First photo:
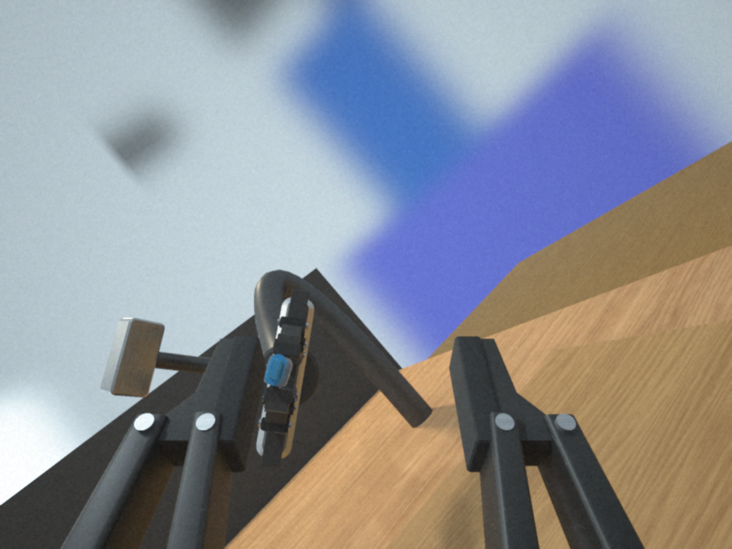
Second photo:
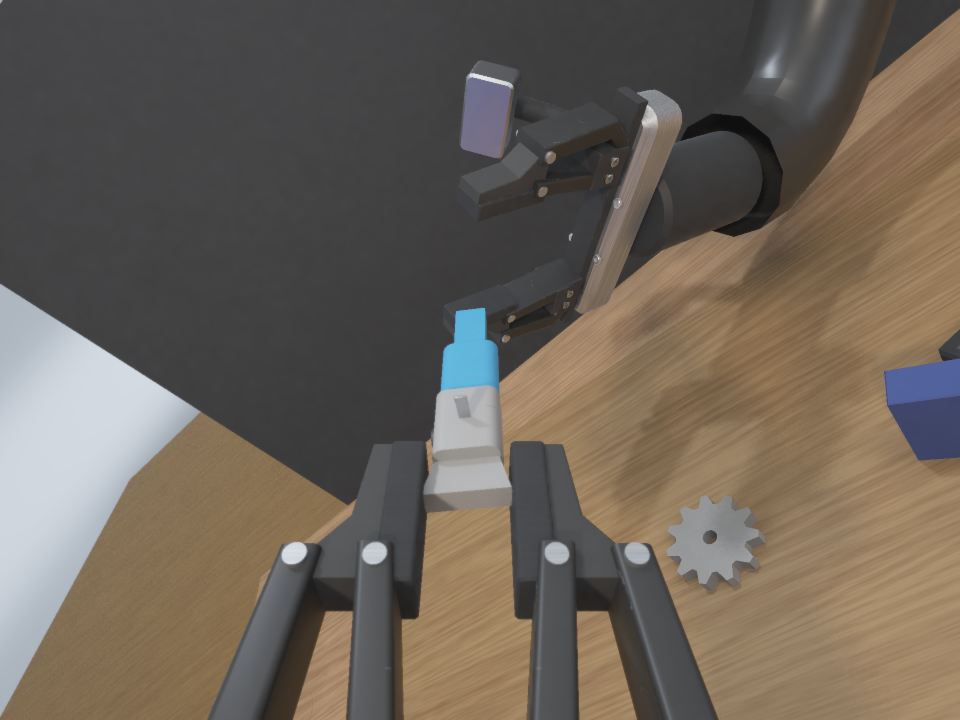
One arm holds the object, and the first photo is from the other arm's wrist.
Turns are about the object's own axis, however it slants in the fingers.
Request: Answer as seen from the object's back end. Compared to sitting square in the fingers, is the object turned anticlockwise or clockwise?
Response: Anticlockwise

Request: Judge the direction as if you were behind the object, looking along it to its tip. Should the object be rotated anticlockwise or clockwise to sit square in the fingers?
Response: Clockwise
